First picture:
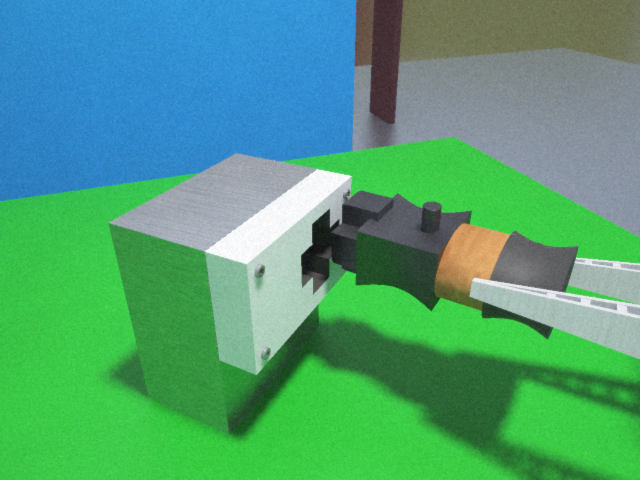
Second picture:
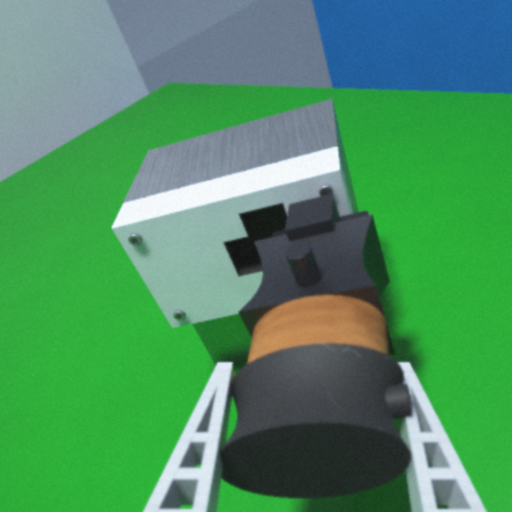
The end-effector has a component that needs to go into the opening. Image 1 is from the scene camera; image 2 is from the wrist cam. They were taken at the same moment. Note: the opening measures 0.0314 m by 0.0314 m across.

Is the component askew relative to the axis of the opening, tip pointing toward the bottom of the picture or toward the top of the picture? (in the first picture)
Up

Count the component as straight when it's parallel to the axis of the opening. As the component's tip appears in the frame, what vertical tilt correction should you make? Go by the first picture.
Tip tilted down

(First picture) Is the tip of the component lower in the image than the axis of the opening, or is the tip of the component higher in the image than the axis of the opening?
Higher

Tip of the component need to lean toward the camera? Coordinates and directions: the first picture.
Yes

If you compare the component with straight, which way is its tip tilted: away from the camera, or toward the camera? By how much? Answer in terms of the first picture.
Away from the camera, 3 degrees

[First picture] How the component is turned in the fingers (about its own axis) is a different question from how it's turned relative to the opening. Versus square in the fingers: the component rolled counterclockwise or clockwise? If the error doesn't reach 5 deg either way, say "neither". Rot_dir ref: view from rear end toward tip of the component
Counterclockwise

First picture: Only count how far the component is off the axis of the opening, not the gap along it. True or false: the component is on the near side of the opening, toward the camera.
False

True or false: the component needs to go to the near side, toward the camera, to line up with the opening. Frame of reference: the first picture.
True

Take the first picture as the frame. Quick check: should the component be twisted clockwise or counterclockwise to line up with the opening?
clockwise

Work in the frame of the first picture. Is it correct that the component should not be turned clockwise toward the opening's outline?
No

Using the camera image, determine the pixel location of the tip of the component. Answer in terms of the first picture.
[349, 229]

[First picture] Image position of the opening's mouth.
[321, 252]

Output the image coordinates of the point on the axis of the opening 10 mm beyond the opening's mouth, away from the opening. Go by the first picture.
[344, 258]

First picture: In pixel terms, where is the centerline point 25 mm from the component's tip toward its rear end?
[406, 246]

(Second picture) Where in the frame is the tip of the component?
[325, 238]

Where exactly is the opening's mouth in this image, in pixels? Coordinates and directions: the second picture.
[275, 249]

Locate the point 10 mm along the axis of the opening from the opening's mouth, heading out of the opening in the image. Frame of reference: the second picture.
[274, 267]

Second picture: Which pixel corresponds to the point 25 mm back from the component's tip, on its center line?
[321, 288]

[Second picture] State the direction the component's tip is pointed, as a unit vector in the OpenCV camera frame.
[0.06, -0.70, 0.71]

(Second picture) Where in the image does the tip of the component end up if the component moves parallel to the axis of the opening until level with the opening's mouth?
[324, 231]

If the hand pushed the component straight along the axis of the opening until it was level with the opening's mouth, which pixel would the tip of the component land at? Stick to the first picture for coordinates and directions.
[340, 227]

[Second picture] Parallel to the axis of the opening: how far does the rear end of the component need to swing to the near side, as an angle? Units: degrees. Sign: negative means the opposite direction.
1
